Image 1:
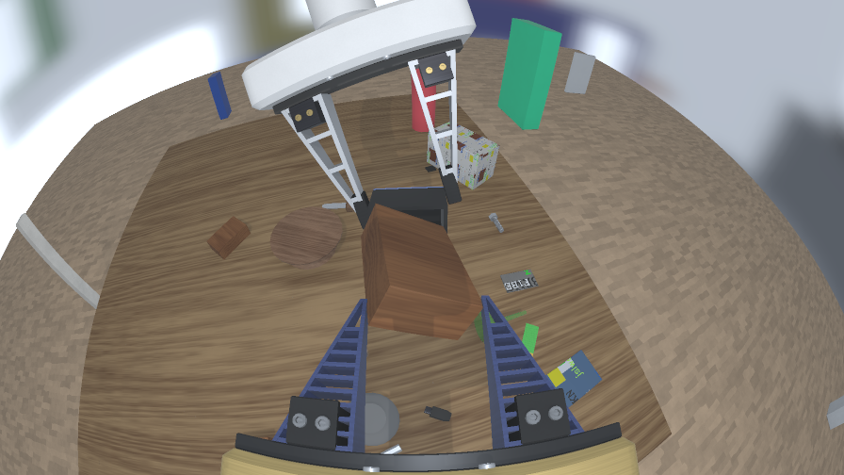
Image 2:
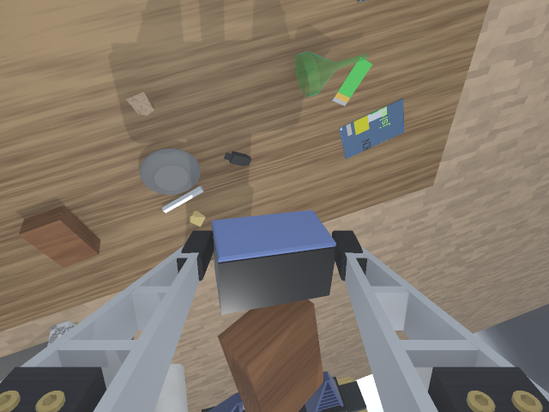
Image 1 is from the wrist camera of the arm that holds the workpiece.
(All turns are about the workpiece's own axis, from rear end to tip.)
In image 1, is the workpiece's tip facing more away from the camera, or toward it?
away

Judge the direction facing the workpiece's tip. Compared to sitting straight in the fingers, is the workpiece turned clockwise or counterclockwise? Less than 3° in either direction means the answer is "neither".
counterclockwise
